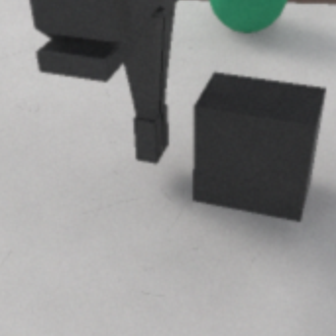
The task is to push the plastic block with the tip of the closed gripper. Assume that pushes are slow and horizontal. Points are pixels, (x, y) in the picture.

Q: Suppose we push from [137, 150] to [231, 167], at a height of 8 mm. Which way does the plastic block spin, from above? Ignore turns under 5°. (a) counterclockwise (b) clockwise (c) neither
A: c
